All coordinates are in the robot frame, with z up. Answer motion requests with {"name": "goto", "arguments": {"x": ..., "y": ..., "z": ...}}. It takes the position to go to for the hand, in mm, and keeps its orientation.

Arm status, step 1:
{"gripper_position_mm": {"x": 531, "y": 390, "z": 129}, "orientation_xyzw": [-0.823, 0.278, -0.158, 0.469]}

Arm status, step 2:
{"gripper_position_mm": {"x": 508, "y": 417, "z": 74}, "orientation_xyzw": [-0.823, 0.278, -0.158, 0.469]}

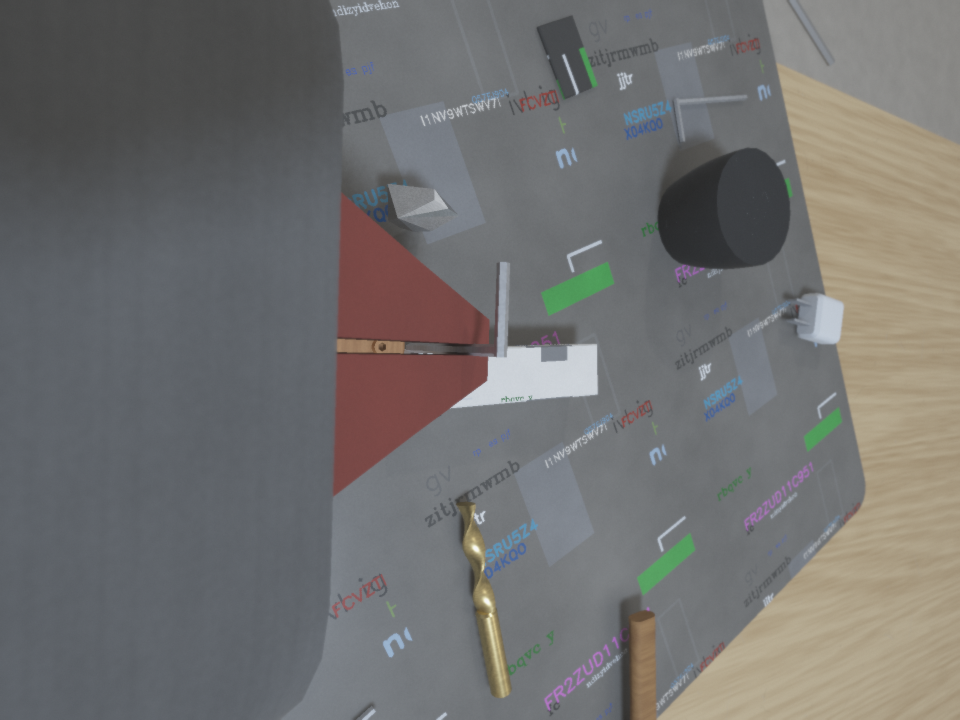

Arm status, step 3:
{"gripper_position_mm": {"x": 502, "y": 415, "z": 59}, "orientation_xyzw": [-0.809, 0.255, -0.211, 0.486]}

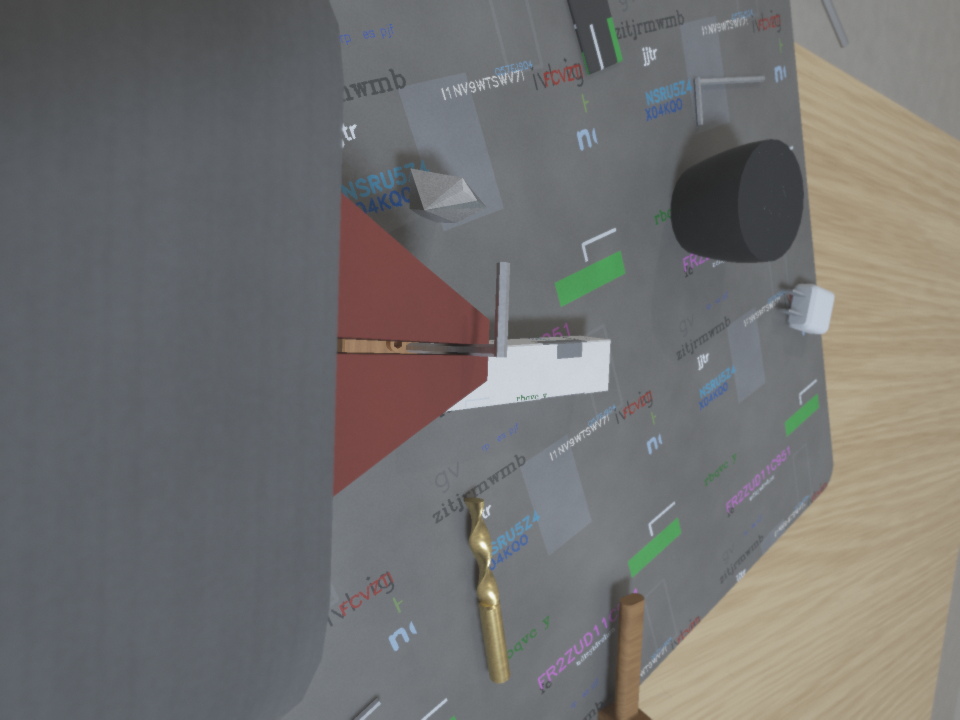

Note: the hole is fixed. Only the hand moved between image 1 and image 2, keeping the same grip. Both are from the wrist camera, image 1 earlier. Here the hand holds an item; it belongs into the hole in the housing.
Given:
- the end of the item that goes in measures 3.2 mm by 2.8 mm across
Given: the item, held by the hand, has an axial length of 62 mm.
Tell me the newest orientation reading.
[-0.809, 0.255, -0.211, 0.486]
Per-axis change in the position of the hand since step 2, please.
{"x": -6, "y": -2, "z": -15}
